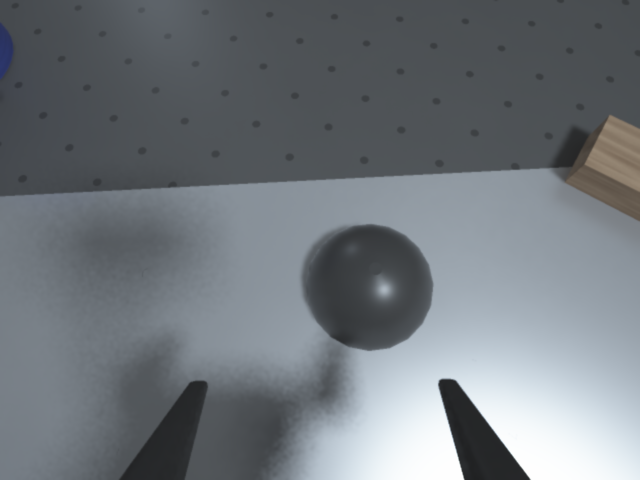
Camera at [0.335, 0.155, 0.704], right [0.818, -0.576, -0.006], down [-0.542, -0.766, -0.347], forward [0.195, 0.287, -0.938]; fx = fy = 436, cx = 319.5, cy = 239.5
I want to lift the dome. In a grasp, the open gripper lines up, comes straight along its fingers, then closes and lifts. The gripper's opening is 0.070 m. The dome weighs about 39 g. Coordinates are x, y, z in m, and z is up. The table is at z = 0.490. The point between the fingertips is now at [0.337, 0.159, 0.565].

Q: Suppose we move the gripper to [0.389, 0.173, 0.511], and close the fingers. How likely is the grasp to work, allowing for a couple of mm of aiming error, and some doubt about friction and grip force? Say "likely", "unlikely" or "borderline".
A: unlikely

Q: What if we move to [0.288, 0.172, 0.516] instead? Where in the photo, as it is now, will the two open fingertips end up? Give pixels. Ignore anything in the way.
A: [112, 438] and [290, 437]

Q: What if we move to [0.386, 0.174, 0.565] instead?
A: [309, 258] and [519, 256]

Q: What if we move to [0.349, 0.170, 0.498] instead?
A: [252, 353] and [405, 352]

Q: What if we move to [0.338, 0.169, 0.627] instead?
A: [95, 319] and [493, 316]
